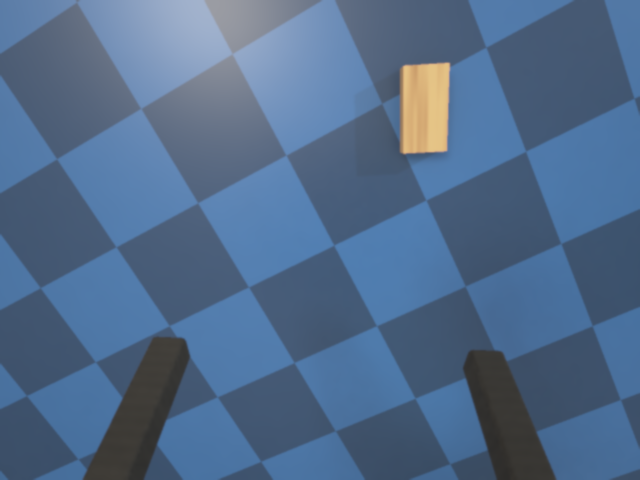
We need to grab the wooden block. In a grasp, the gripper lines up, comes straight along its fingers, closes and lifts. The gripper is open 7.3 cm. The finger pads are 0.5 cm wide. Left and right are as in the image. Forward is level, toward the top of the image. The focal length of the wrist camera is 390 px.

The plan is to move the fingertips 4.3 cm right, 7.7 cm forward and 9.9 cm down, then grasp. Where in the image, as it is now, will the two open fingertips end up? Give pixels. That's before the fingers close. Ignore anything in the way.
(343, 84) and (505, 88)

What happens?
It's held firmly, and lifts cleanly.
